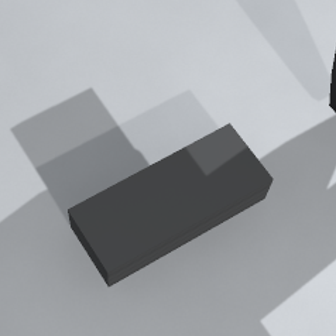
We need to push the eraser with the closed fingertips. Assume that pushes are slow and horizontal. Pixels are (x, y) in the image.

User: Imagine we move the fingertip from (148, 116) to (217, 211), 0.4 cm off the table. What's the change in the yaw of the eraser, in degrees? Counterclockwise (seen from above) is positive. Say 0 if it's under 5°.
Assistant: -38
